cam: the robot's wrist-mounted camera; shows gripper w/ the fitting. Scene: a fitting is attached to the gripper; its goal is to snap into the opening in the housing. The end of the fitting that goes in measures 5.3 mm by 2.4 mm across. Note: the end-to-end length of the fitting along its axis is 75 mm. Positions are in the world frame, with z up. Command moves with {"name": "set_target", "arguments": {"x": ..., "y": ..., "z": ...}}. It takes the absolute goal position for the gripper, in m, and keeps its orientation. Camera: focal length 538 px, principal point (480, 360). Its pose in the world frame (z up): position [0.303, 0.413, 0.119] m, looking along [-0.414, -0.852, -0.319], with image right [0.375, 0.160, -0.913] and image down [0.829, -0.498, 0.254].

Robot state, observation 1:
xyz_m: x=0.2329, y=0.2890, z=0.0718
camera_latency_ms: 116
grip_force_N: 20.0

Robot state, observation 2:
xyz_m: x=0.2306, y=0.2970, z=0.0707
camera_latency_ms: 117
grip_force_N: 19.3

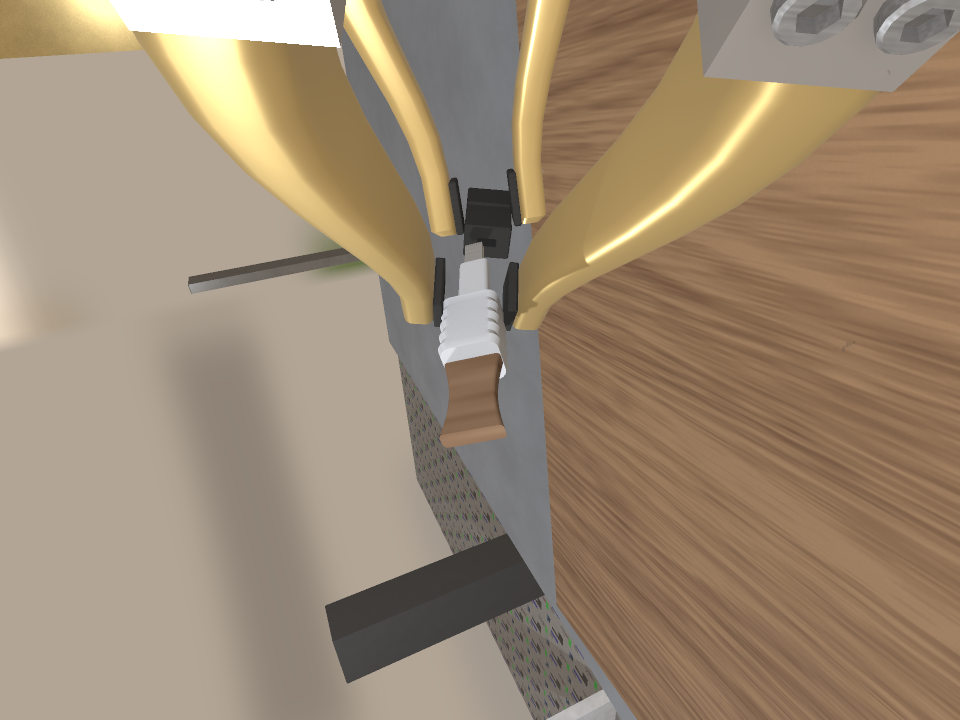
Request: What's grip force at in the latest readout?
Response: 19.3 N

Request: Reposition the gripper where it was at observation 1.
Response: {"name": "set_target", "arguments": {"x": 0.2329, "y": 0.2890, "z": 0.0718}}

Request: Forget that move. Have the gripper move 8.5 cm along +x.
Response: {"name": "set_target", "arguments": {"x": 0.3156, "y": 0.2970, "z": 0.0707}}

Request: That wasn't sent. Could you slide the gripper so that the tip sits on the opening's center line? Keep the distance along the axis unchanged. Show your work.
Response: Now at x=0.2306, y=0.2970, z=0.0707
Move by x=0.0013, y=0.0011, z=-0.0033
x: 0.2306 + 0.0013 = 0.2319
y: 0.2970 + 0.0011 = 0.2981
z: 0.0707 - 0.0033 = 0.0674
Answer: {"name": "set_target", "arguments": {"x": 0.2319, "y": 0.2981, "z": 0.0674}}
